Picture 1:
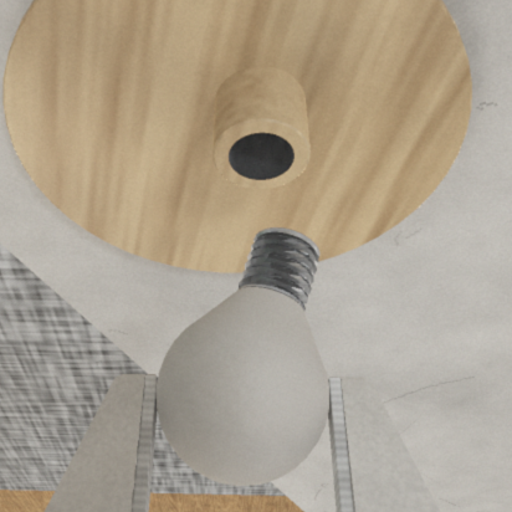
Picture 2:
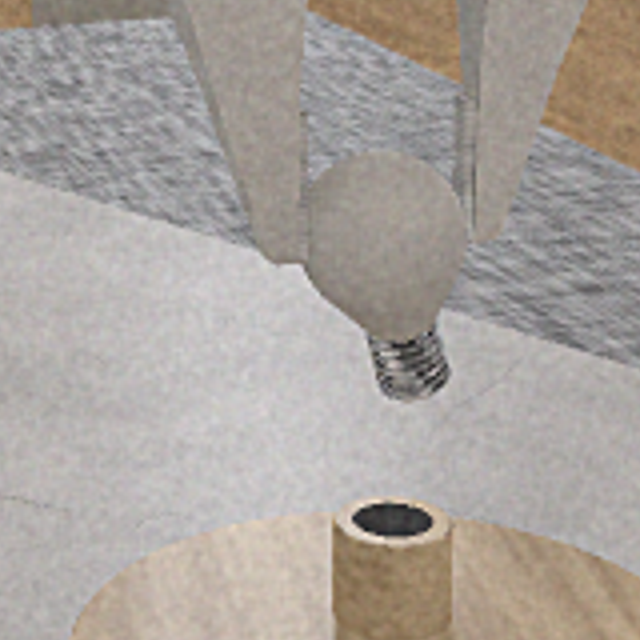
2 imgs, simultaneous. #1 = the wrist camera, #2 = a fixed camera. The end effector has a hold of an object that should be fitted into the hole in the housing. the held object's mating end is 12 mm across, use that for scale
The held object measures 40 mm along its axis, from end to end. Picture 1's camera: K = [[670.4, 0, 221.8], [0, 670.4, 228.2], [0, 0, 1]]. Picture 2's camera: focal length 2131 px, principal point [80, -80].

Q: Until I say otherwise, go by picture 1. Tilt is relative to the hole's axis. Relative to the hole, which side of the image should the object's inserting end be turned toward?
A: Left
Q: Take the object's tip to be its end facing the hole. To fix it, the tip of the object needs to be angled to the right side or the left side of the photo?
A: It needs to be angled to the left side.
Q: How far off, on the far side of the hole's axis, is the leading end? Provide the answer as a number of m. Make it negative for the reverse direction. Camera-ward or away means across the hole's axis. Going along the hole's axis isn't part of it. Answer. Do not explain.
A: -0.001
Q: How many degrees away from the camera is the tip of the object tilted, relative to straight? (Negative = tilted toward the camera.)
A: -7°
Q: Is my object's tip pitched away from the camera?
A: No.
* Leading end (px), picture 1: [287, 245]
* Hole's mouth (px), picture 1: [261, 157]
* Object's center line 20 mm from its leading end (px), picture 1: [255, 350]
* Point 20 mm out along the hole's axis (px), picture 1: [263, 236]
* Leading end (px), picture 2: [414, 380]
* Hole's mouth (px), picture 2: [392, 520]
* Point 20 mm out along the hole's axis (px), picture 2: [393, 401]
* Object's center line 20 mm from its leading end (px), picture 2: [390, 275]
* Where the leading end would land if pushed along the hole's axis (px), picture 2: [413, 514]
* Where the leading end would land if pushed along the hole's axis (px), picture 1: [282, 154]
